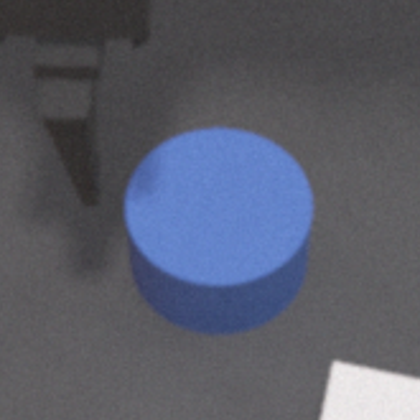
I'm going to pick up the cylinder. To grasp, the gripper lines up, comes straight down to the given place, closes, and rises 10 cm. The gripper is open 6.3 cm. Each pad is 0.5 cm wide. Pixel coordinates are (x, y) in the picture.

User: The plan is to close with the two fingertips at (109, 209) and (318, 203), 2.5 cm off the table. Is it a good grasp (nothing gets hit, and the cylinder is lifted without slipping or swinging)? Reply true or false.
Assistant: true
